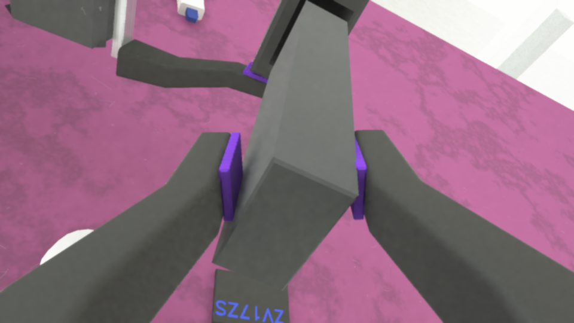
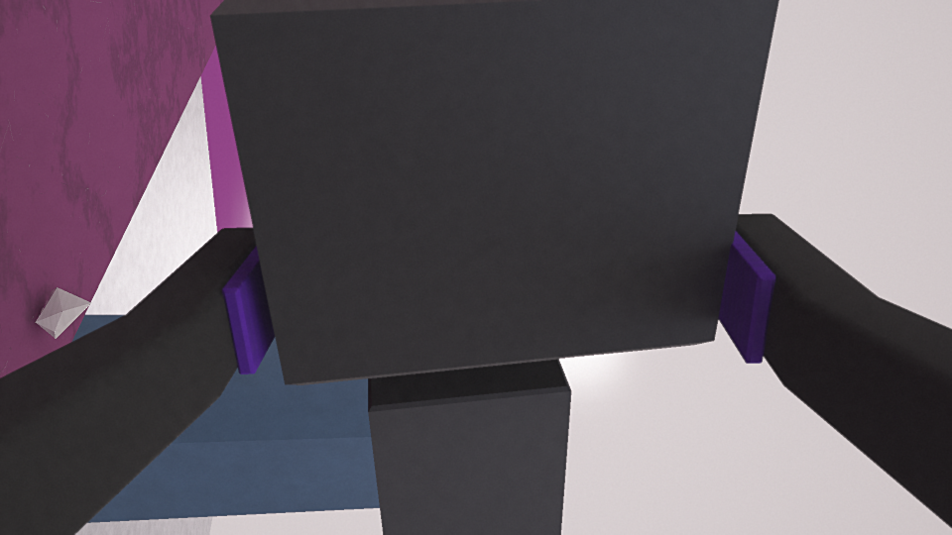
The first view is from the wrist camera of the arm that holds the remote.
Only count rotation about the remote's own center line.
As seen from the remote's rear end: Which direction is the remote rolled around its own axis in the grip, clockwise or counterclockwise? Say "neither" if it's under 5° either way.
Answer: Clockwise

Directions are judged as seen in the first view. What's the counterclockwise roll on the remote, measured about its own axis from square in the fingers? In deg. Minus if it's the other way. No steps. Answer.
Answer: -27.1
